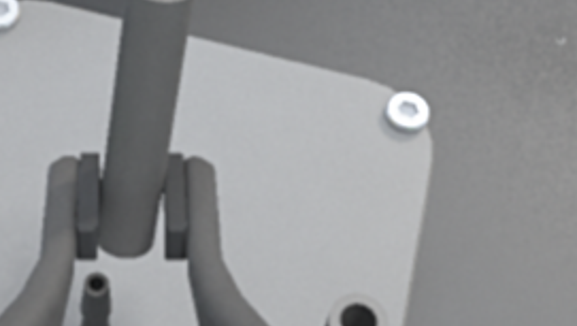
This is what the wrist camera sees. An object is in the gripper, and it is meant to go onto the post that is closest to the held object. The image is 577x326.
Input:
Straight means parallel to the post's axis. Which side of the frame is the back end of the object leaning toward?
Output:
Right
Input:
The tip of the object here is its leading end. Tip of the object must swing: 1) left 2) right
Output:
2
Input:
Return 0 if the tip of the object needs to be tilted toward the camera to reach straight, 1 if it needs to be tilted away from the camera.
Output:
1
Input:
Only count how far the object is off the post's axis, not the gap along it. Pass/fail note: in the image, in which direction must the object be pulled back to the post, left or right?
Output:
Left
